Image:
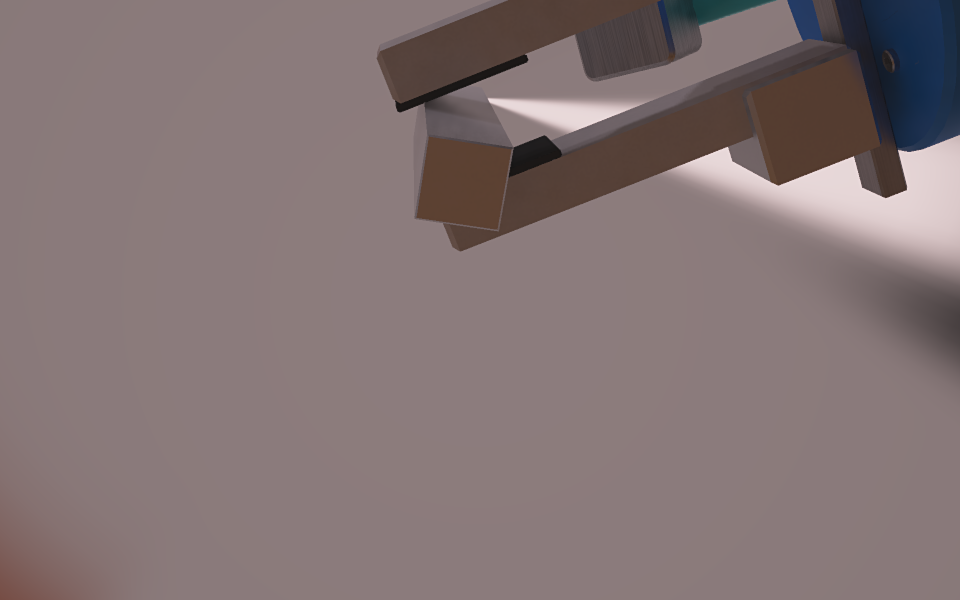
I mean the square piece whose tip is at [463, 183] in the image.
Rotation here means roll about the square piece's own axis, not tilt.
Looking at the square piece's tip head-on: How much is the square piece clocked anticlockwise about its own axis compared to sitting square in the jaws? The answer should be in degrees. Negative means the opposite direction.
-30.2
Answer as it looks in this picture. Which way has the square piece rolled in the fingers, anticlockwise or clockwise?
clockwise
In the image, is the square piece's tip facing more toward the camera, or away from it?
toward
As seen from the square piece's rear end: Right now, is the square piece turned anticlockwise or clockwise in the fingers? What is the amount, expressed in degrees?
30.2° anticlockwise
